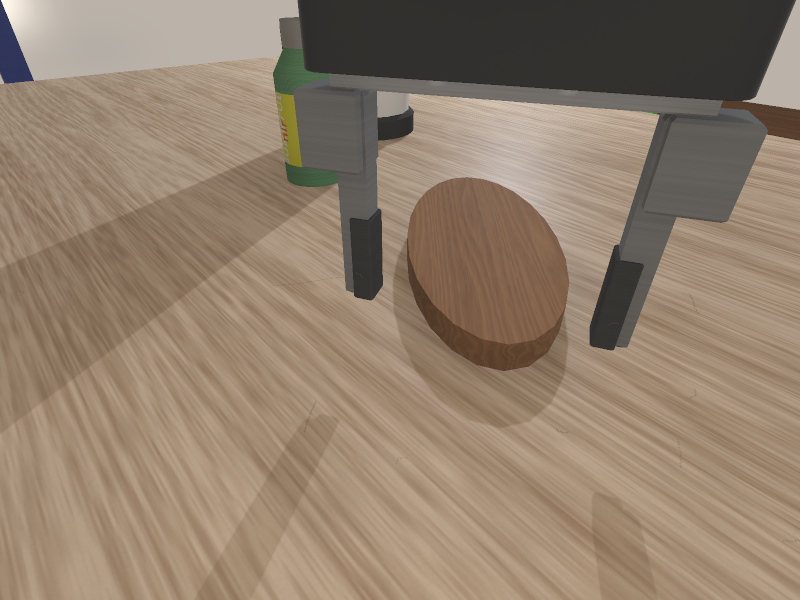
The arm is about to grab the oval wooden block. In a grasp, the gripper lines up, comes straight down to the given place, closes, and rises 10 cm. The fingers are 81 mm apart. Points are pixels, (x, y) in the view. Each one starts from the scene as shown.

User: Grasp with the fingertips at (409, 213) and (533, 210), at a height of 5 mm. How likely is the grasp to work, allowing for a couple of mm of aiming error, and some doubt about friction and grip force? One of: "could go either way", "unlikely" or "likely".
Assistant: likely

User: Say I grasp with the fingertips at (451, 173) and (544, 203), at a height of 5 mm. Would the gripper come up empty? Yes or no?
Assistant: Yes

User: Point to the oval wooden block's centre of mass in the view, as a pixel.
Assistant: (480, 247)

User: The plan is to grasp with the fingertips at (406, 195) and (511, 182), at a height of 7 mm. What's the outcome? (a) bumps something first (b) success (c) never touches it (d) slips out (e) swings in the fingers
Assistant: d

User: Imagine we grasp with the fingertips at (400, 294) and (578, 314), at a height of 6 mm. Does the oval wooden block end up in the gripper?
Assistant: Yes.

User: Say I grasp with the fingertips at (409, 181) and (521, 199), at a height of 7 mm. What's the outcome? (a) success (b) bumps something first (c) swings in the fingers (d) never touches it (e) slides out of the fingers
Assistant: e

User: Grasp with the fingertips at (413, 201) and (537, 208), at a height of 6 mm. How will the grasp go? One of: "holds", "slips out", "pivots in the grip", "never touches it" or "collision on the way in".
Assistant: holds

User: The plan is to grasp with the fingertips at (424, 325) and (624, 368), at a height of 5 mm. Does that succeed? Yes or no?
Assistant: No

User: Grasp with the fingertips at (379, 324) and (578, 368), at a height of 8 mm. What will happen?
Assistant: It slips out as the fingers close.

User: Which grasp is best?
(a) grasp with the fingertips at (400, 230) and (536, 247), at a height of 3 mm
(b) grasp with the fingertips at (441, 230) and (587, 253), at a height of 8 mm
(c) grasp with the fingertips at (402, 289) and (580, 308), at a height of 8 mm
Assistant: (c)
